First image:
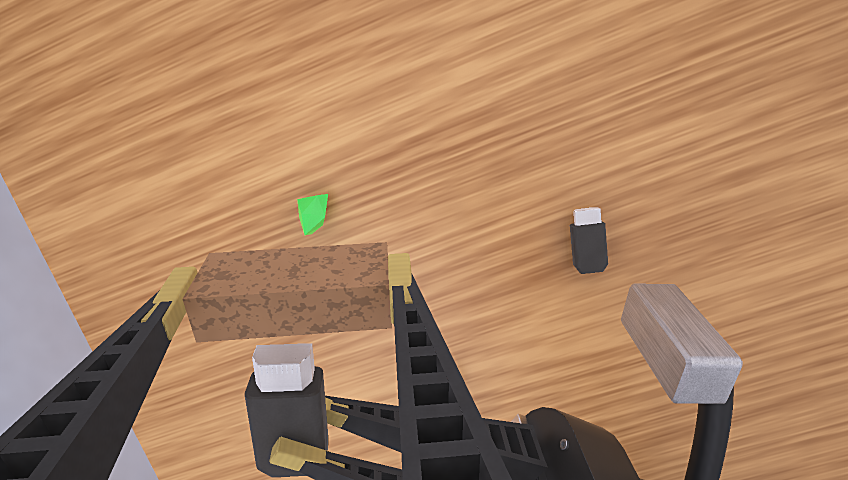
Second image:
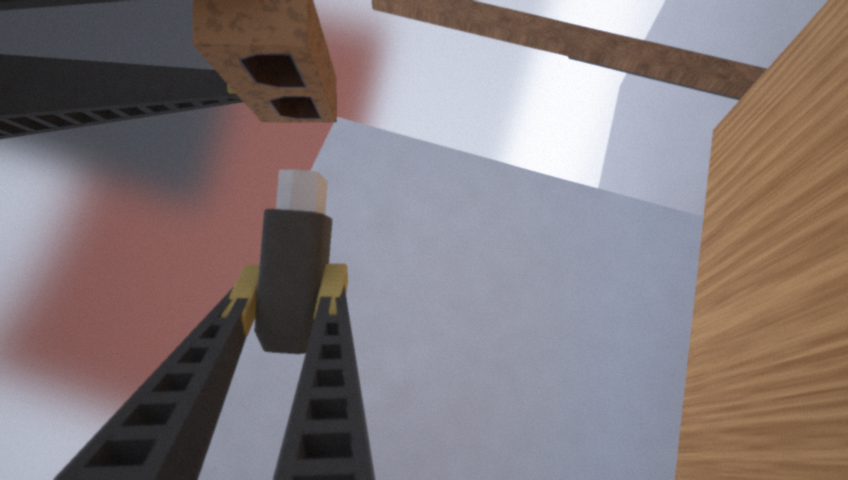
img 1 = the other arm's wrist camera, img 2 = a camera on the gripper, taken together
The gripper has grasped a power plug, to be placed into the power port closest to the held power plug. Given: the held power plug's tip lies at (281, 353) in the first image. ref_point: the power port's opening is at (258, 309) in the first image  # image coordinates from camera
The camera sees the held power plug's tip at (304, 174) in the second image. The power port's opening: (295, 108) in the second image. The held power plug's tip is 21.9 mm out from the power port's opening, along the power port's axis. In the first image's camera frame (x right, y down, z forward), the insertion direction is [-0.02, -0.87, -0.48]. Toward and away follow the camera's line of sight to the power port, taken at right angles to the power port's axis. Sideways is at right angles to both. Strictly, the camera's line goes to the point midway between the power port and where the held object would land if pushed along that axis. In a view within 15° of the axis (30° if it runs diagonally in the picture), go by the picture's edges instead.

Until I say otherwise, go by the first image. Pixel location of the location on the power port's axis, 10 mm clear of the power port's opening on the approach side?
(263, 333)

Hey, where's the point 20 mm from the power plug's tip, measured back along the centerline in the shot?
(287, 398)

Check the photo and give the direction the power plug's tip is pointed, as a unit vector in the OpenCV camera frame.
[0.01, -0.92, -0.40]

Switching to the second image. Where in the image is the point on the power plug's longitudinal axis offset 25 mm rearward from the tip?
(297, 256)

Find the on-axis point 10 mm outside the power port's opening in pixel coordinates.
(295, 139)

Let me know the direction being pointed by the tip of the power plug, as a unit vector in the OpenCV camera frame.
[0.08, -1.00, 0.02]

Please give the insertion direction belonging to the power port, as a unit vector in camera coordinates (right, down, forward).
[-0.02, -1.00, 0.06]

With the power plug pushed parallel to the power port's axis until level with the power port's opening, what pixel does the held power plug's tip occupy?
(303, 104)

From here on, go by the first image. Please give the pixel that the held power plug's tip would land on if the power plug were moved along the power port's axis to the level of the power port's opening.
(271, 303)

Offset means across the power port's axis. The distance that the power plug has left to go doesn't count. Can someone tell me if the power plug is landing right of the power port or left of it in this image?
It's landing right of it.

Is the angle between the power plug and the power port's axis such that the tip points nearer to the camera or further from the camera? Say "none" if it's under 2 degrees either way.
further

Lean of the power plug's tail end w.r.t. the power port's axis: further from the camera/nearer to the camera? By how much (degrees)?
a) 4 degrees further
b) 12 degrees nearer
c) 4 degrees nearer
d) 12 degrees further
c

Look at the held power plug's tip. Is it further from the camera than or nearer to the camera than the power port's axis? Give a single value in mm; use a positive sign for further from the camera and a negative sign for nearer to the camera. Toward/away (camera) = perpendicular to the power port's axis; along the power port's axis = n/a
2.0

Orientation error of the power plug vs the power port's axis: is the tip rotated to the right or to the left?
right
